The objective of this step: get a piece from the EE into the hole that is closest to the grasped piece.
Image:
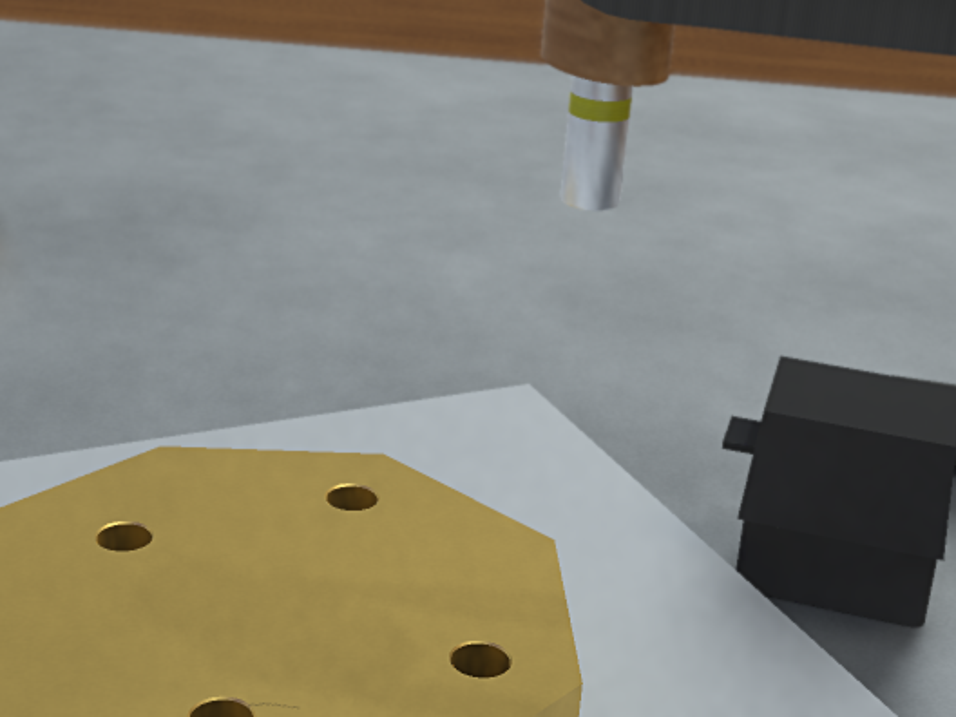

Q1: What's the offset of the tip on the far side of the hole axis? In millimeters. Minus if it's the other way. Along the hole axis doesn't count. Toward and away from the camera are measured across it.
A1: -5.3
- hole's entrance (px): [480, 658]
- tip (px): [590, 200]
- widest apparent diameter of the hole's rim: 59 px
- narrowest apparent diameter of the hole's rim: 34 px
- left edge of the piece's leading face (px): [560, 198]
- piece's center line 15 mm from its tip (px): [603, 68]
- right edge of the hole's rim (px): [510, 661]
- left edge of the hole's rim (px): [451, 655]
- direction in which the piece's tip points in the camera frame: [-0.07, 0.92, 0.37]
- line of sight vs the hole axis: 55°
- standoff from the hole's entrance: 64.5 mm
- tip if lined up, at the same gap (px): [522, 179]
